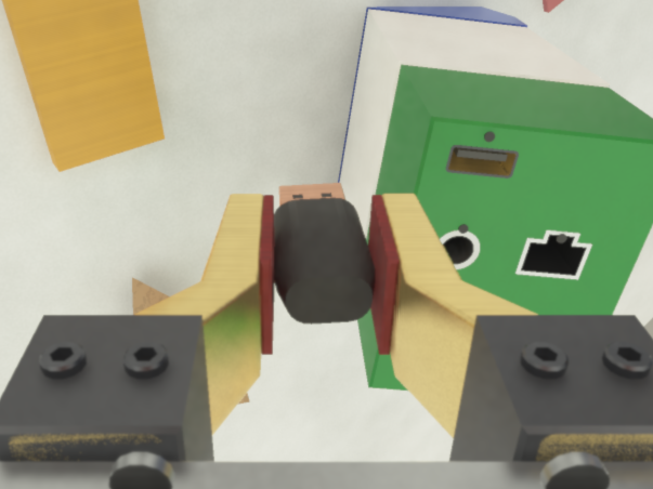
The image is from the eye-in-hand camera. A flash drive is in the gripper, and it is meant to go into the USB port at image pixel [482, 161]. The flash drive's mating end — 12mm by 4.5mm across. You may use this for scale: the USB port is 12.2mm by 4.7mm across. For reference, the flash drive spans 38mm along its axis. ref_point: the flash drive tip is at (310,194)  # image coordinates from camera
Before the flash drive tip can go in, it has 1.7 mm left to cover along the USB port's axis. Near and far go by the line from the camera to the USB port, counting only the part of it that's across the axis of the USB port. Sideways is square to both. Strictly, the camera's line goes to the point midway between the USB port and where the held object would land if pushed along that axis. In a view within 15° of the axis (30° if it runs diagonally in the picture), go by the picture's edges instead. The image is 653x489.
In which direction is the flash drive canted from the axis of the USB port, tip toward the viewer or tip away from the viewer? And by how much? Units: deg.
Away, 1.2°
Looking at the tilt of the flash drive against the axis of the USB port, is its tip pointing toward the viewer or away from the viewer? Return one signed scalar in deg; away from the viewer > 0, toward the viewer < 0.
1.2
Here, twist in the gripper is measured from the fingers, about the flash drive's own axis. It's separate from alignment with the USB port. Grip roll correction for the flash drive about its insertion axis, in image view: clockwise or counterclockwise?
clockwise
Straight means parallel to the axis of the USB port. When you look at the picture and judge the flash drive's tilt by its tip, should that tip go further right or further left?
The tip should go further right.
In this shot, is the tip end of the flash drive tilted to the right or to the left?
It's tilted to the left.
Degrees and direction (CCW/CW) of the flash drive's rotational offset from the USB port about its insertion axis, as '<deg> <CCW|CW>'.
8.5 CCW
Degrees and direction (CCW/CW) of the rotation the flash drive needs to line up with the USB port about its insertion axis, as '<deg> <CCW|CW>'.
8.5 CW
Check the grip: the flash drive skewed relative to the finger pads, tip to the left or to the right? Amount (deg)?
Left, 2.4°
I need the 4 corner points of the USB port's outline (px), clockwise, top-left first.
(453,147), (516,153), (509,176), (447,169)
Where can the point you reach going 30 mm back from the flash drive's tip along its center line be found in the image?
(324,273)
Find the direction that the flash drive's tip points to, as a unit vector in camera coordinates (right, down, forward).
[-0.04, -0.48, 0.87]
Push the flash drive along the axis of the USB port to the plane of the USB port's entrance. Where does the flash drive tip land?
(309,190)
